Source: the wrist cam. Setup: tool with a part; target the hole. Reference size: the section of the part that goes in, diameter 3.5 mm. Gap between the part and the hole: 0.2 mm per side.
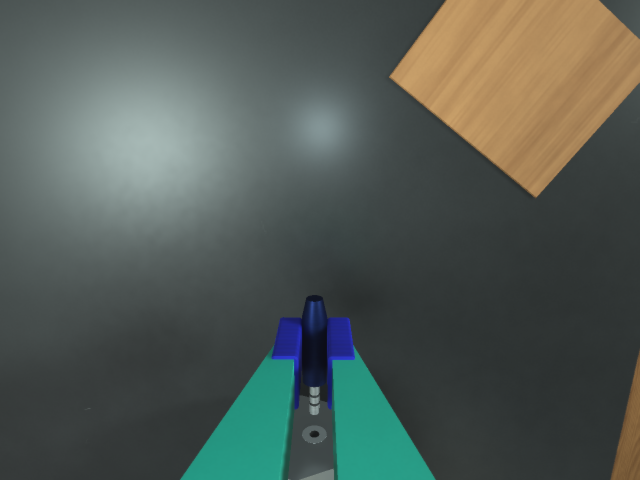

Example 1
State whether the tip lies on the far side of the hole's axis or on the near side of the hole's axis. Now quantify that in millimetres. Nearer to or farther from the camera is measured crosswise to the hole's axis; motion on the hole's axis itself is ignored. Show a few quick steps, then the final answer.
Tip at (314, 413), hole at (314, 434)
Gap along the axis ≈ 12.7 mm
Pushed straight in, it lands at (314, 441)
Its miss has a component of 7.5 px to the near side
Scale that way ≈ 1.91 px/mm
Offset = 7.5 / 1.91 = 3.9 mm
=> 3.9 mm to the near side
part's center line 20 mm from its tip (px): (314, 365)
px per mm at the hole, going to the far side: 1.9
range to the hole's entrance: 17.5 cm
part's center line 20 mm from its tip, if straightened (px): (314, 365)
